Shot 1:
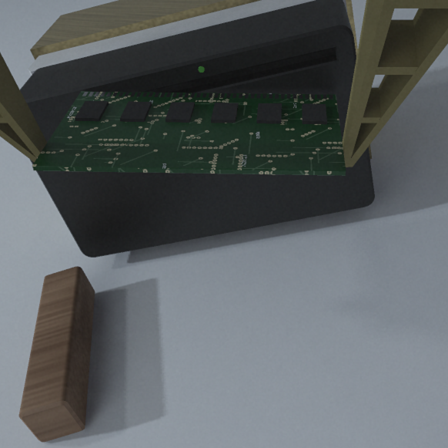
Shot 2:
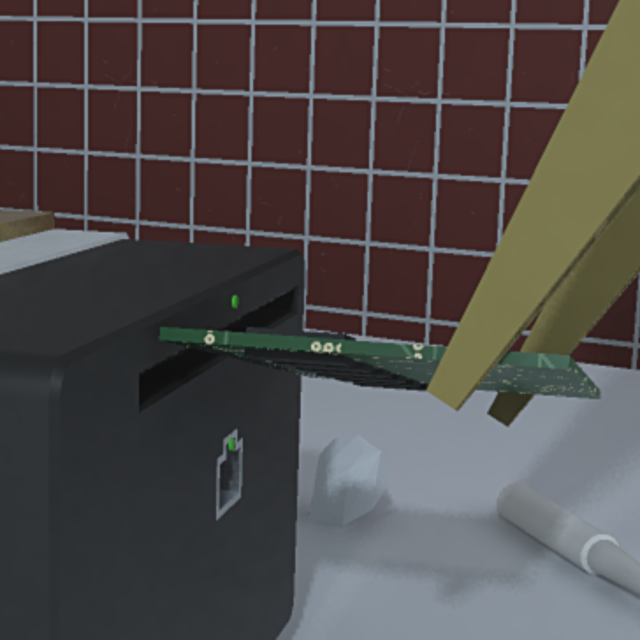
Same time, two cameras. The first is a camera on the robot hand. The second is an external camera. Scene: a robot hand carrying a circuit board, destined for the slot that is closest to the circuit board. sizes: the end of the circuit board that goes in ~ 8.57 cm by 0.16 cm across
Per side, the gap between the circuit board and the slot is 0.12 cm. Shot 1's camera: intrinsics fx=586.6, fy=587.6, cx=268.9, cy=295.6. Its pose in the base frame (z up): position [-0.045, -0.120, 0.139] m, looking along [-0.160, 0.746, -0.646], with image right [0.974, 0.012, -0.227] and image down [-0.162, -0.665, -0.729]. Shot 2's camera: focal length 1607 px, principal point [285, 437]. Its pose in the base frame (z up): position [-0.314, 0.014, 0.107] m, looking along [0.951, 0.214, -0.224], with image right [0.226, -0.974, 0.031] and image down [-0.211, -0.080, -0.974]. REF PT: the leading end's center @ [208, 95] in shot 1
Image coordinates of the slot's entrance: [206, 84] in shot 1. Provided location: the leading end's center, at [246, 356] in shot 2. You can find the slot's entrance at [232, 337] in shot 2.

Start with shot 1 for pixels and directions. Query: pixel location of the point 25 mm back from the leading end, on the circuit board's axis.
[199, 128]
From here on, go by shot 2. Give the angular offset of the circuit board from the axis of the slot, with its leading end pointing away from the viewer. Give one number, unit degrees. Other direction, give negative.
+1
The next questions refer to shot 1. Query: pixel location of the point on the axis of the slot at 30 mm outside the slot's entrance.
[197, 124]
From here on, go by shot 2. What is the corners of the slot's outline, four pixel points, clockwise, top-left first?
[140, 376], [298, 288], [297, 310], [140, 407]
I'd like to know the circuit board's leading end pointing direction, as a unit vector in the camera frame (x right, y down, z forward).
[-0.97, -0.08, 0.23]
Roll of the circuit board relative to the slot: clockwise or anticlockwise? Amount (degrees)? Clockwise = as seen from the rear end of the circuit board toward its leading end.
13° clockwise
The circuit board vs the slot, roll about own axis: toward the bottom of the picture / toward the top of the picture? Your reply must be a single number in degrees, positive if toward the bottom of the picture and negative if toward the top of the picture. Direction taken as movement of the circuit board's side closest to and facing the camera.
-13
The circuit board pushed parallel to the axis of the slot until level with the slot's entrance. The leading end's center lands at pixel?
[232, 355]
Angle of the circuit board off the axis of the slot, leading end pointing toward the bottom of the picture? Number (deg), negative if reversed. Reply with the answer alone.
0
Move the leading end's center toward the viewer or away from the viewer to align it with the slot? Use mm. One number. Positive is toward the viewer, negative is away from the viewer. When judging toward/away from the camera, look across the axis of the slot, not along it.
+0.5
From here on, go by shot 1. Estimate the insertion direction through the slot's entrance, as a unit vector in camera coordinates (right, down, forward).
[0.01, -0.67, 0.75]
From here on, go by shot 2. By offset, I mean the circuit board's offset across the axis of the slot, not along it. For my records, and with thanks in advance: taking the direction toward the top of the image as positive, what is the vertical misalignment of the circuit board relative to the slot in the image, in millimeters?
-2.7 mm
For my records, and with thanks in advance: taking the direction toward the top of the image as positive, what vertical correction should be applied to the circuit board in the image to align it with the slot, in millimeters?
+2.7 mm
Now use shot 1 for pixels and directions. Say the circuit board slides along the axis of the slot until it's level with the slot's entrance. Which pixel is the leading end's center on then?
[208, 92]
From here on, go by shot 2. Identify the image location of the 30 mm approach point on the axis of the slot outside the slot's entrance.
[433, 351]
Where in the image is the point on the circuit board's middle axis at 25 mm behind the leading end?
[413, 368]
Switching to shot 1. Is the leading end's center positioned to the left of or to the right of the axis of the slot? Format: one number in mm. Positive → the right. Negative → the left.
+1.3
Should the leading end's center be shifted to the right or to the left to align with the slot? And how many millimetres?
1.3 mm left
